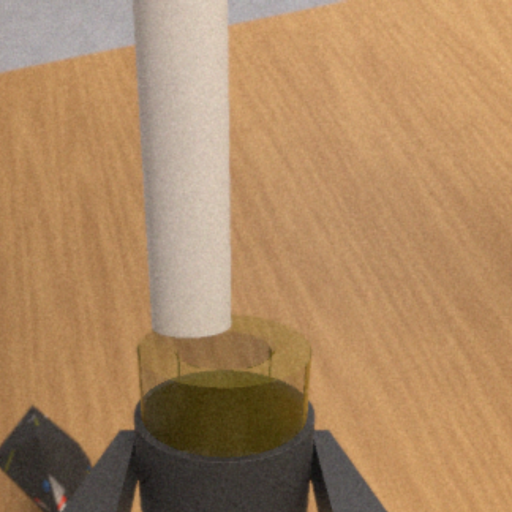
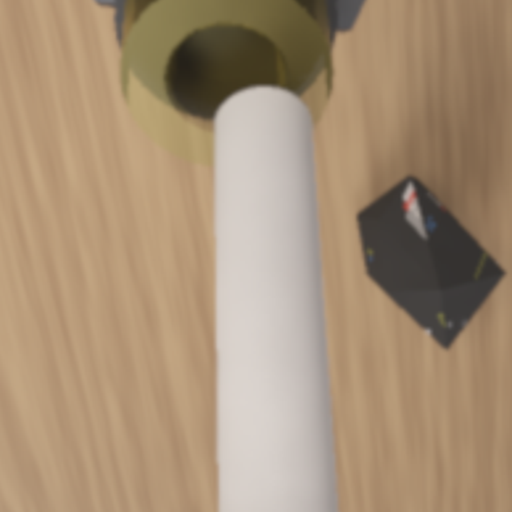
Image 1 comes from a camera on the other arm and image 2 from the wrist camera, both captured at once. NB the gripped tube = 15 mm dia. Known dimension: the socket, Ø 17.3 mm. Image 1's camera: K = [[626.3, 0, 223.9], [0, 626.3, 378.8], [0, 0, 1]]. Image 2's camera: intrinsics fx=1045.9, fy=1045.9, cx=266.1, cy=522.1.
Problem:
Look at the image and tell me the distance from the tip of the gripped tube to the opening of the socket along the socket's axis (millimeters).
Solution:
2 mm
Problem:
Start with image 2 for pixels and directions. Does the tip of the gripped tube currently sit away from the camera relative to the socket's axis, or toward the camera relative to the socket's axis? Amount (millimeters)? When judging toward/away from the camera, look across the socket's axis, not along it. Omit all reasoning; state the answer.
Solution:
away, 7 mm
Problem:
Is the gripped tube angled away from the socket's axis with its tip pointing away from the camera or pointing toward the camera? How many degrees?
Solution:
toward, 6 degrees
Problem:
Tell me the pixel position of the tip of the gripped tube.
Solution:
(263, 126)
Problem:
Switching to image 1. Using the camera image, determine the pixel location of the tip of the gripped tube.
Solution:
(191, 325)
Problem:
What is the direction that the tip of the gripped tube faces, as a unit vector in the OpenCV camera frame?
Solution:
[0.01, 0.93, 0.37]
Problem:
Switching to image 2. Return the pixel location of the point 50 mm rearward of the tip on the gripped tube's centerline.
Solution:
(274, 402)
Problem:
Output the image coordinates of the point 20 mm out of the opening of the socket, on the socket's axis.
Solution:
(228, 171)
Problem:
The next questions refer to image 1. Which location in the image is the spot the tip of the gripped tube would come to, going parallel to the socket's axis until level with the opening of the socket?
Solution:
(191, 333)
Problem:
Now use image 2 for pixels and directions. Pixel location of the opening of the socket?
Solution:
(227, 81)
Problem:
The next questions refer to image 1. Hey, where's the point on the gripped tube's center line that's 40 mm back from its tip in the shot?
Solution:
(183, 93)
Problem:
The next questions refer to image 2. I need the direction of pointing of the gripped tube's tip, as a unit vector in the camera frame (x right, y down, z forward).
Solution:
[-0.03, -0.90, 0.44]
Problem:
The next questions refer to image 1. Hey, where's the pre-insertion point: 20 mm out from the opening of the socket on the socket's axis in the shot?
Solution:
(224, 237)
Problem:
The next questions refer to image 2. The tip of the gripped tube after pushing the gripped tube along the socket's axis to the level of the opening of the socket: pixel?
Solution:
(262, 119)
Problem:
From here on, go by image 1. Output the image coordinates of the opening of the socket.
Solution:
(224, 346)
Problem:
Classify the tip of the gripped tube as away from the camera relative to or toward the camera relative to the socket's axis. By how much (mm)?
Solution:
away, 6 mm
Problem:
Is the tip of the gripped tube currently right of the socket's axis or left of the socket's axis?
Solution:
left
